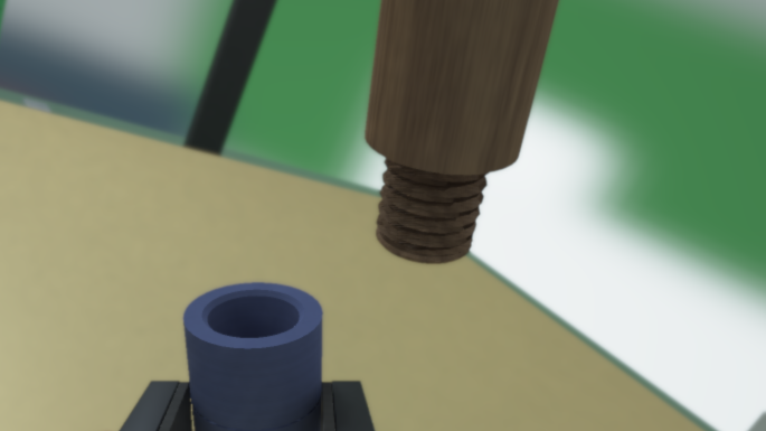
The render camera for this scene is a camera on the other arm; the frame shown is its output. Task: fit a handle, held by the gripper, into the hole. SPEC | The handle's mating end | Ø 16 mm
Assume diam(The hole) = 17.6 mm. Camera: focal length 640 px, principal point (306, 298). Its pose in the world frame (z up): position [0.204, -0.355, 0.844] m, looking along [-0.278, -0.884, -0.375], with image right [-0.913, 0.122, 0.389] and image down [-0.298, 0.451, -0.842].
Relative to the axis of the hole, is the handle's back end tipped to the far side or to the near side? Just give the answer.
Near side
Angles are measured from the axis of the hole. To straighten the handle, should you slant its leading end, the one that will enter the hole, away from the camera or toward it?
toward
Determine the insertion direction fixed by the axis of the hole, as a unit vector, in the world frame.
[-0.39, 0.00, -0.92]
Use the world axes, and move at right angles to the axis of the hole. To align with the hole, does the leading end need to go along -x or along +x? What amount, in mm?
25.1 mm +x
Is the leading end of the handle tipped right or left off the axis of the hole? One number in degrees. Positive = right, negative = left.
-4
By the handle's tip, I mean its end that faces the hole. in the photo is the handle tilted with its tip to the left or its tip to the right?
left
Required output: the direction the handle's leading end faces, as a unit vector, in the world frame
[-0.35, -0.15, -0.92]
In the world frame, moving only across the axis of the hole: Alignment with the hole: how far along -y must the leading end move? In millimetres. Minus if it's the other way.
+14.4
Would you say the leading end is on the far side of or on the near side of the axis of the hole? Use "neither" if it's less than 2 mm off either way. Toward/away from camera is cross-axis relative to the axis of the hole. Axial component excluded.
Near side
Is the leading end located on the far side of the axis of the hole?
No
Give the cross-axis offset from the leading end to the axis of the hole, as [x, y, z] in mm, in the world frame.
[25.1, -14.4, -10.7]
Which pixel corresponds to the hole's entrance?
(253, 312)
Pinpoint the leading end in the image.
(422, 240)
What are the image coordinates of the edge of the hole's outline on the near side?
(247, 335)
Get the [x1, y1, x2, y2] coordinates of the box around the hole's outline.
[206, 291, 299, 335]
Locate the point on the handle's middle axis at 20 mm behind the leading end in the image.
(445, 119)
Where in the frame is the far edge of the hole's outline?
(258, 291)
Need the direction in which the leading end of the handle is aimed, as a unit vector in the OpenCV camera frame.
[-0.06, 0.81, 0.58]
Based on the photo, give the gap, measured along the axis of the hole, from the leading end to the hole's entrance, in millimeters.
19.0
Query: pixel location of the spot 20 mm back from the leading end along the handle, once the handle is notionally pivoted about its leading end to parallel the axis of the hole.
(433, 113)
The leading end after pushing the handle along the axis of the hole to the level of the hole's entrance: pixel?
(413, 341)
